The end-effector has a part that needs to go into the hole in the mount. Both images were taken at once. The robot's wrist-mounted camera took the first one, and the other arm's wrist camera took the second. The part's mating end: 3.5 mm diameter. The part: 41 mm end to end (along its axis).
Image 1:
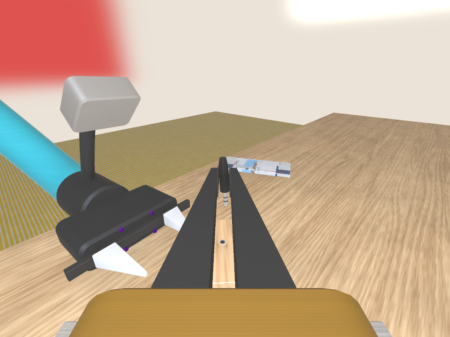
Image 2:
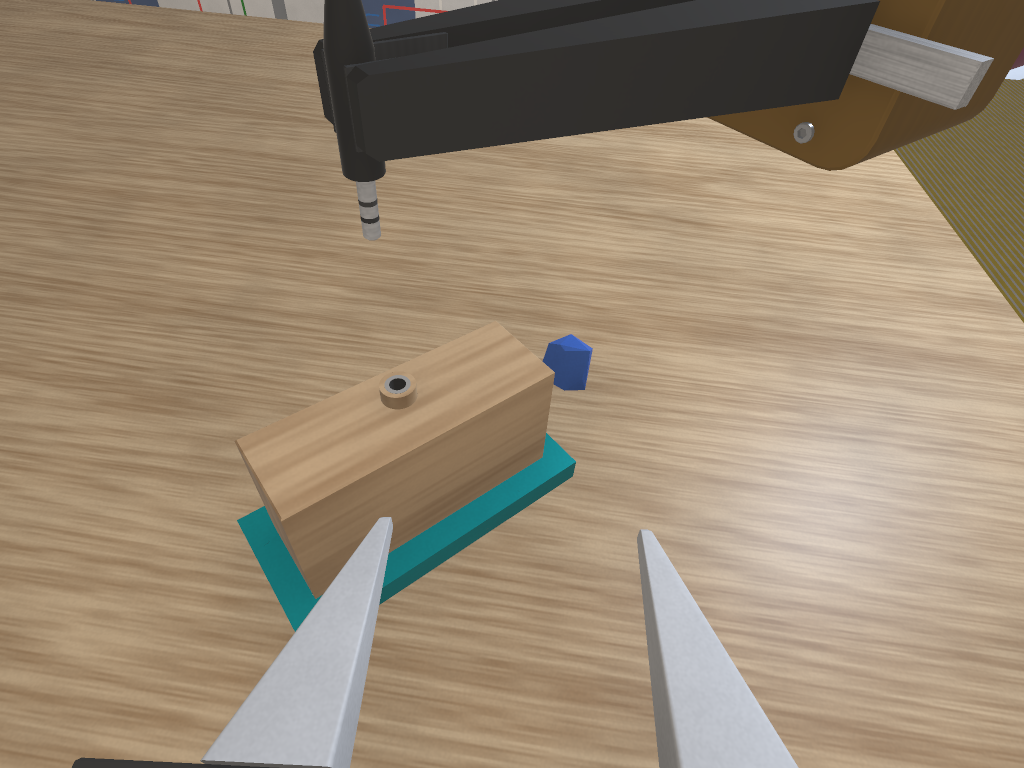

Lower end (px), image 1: [225, 205]
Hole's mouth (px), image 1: [222, 241]
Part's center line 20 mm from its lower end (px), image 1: [224, 183]
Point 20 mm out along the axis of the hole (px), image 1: [222, 224]
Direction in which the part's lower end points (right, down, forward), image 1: [0.06, 0.90, 0.42]
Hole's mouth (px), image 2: [397, 384]
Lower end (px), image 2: [372, 237]
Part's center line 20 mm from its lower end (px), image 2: [360, 138]
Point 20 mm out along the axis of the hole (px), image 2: [389, 321]
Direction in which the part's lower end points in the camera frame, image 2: [-0.07, 0.66, 0.75]
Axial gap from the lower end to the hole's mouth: 39.3 mm
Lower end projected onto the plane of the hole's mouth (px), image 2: [391, 376]
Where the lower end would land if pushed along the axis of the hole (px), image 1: [226, 241]
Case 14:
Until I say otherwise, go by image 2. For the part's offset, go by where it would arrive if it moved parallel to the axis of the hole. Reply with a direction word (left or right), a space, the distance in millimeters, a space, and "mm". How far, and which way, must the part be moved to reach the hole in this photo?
right 1.1 mm
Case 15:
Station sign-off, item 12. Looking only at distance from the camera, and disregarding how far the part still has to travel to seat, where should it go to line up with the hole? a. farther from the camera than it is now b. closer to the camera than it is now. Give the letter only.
b
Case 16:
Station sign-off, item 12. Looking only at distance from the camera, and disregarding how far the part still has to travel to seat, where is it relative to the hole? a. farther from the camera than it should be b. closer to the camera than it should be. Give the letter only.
a
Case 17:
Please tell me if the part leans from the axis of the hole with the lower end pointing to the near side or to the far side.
Far side
